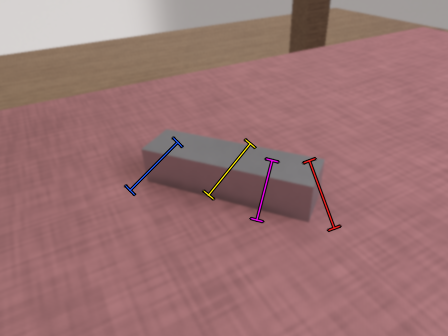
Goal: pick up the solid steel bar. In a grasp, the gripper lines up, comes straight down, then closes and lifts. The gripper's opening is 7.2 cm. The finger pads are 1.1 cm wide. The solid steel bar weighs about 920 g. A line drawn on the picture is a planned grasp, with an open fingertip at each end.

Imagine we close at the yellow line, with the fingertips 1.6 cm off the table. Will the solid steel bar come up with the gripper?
Yes.
